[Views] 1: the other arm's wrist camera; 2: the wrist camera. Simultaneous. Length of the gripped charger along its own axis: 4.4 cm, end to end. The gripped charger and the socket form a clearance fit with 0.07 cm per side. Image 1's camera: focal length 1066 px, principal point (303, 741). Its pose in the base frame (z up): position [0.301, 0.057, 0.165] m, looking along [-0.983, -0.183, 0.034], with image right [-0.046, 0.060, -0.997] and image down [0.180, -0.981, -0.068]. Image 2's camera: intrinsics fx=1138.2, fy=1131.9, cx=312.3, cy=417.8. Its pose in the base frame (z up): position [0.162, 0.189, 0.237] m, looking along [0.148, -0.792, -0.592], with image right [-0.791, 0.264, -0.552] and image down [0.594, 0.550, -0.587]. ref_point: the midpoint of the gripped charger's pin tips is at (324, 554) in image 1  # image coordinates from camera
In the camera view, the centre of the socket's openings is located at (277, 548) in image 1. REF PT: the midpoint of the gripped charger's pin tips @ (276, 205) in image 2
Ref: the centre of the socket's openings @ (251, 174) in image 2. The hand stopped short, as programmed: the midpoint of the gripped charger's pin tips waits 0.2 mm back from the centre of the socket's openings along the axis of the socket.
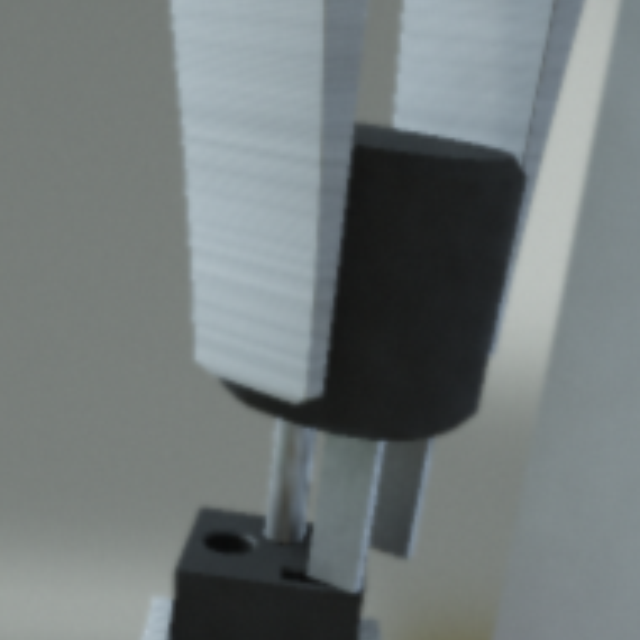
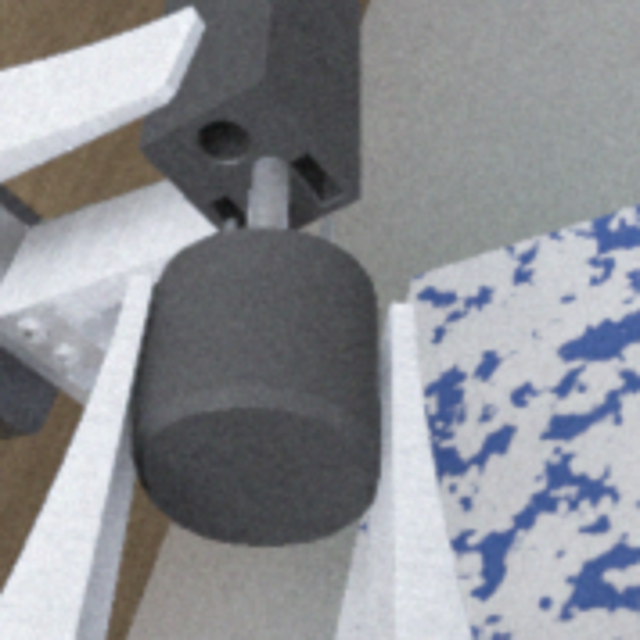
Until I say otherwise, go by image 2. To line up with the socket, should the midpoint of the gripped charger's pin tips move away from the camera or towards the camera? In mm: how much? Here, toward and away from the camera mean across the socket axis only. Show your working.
Image 2: tip at (276, 205), socket at (251, 174)
Image 1: tip at (324, 554), socket at (277, 548)
Let g be the gap along the axis, d the offset away from image 2's camera, and s the offset to the right in image 2
s ≈ 3.5 mm
In image 2 it looks 3.5 mm out along the axis: 0.64 g + 0.77 d - 0.01 s = 3.5
In image 1 it looks 0.0 mm out along the axis: 0.91 g - 0.27 d + 0.3 s = 0.0
Solving: g = 0.2 mm, d = 4.5 mm
Final answer: towards, 4.5 mm
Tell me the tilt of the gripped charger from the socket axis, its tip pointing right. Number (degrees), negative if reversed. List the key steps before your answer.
Tip at (276, 205)
30 mm back along its center line: (263, 381)
If it were straight, that would be at (265, 381)
The difference has a component of 1.3 px left
At about 8.84 px/mm, that's 1.3 / 8.84 = 0.1 mm
Its back end leans asin(0.1 / 30) = 0° that way
Final answer: 0
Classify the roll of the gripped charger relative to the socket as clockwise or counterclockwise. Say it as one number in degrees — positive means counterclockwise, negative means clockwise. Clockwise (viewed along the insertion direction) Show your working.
Across its tip, its midline runs from (222, 207) to (331, 202)
Matched to the socket, that would run from (232, 226) to (322, 182)
So it's rolled about 28° clockwise
Final answer: -28
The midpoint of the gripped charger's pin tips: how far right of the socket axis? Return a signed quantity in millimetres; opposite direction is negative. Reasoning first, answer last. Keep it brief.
Tip at (276, 205), socket at (251, 174)
Gap along the axis ≈ 0.2 mm
Pushed straight in, it lands at (277, 204)
Its miss has a component of 27.3 px right
Scale that way ≈ 7.83 px/mm
Offset = 27.3 / 7.83 = 3.5 mm
Final answer: 3.5
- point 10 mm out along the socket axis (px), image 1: (286, 468)
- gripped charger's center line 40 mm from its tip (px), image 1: (376, 183)
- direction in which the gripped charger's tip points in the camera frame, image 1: [-0.12, 0.82, 0.56]
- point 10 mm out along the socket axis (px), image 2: (247, 228)
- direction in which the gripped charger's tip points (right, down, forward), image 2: [0.03, -0.79, 0.62]
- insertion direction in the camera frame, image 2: [0.02, -0.79, 0.62]
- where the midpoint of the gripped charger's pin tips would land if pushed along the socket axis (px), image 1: (324, 555)
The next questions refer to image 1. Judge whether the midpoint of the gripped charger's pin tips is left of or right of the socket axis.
right
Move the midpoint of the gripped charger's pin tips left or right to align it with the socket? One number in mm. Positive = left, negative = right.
5.7
